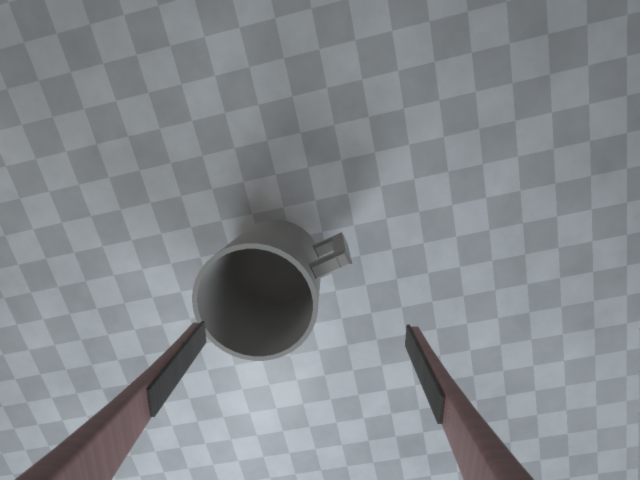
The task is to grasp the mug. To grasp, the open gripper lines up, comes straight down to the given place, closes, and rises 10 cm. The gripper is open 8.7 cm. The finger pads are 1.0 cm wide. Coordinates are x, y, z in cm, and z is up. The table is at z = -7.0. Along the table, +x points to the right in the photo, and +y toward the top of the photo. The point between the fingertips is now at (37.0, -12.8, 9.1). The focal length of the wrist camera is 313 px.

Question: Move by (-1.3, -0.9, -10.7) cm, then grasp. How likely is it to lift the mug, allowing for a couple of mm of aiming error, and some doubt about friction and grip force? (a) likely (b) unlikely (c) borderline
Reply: a
